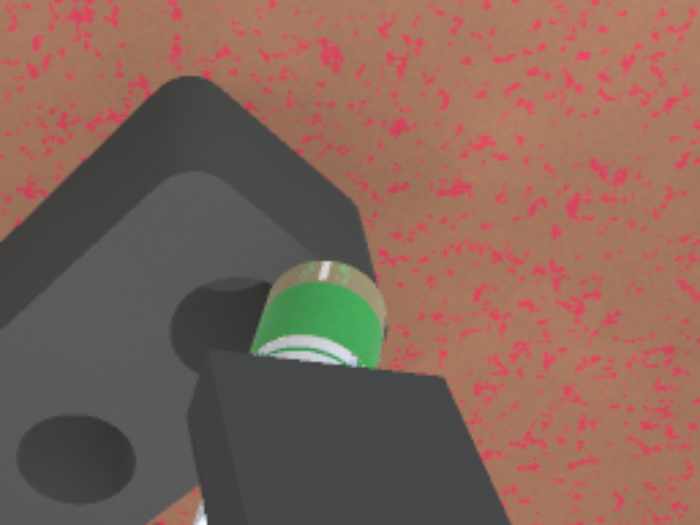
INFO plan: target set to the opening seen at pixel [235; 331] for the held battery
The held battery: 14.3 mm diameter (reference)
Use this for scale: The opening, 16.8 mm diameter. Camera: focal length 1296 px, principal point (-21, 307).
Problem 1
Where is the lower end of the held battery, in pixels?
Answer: (325, 311)
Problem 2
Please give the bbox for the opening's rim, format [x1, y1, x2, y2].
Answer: [170, 277, 302, 382]
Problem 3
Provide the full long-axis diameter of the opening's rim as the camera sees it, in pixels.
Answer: 133
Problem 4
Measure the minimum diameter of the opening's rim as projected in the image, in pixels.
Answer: 105
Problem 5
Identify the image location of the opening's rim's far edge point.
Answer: (243, 382)
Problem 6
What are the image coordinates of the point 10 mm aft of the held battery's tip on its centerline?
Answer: (316, 351)
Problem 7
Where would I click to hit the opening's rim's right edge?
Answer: (302, 323)
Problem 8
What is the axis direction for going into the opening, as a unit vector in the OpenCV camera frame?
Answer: [0.11, -0.57, 0.81]
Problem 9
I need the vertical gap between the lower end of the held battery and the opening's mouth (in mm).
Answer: 3.3
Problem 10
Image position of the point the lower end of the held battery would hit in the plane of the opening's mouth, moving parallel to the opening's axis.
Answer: (323, 296)
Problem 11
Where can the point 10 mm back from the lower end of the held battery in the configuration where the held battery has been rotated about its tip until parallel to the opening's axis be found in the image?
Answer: (334, 360)
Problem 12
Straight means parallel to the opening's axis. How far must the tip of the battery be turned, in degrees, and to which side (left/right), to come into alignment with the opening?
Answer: 11 degrees, left
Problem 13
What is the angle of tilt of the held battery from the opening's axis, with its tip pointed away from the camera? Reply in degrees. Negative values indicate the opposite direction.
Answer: 8
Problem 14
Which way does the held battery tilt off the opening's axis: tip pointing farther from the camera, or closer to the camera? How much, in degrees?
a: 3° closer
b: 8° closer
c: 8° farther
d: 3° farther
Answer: c
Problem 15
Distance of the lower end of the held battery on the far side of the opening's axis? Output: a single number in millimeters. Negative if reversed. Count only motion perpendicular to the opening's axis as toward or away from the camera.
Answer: -3.8
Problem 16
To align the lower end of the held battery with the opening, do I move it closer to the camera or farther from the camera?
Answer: Farther
